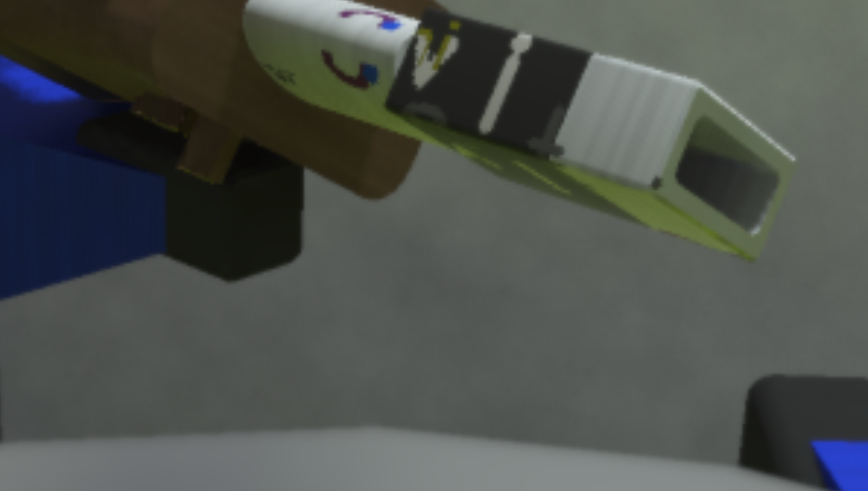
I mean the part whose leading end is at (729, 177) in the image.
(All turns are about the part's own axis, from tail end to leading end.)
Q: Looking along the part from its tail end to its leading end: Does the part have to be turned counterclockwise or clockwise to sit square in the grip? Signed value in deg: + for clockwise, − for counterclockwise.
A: 31
